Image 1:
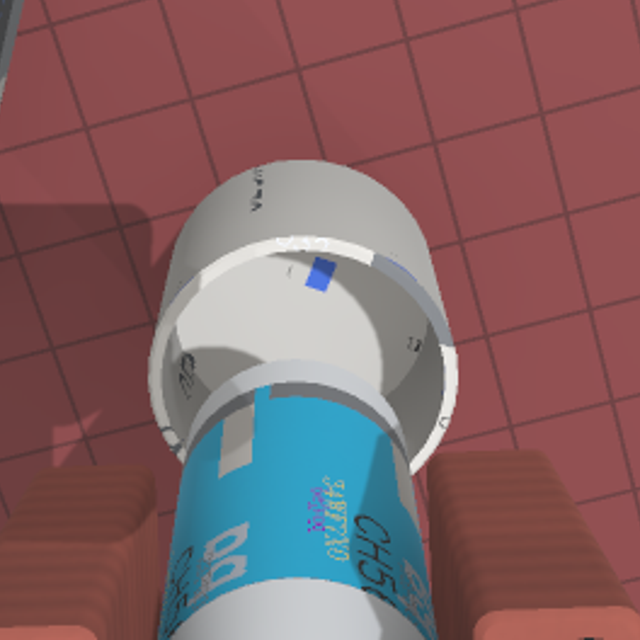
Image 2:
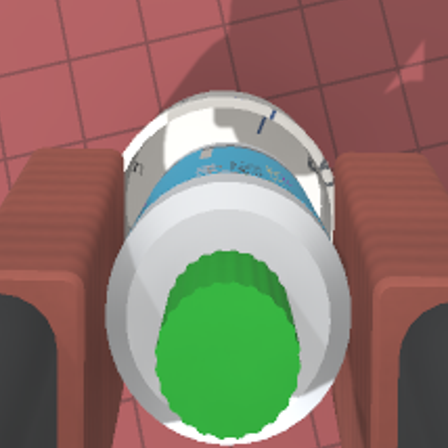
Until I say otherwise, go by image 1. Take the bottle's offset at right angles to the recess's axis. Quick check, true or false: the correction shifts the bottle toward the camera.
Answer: True
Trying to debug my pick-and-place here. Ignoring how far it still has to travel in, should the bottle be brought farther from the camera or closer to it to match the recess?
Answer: Closer
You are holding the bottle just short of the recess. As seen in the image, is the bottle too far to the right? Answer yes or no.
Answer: No
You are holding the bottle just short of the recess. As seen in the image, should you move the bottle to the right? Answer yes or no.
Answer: Yes
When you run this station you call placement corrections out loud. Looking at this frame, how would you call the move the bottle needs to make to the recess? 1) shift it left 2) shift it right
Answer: 2
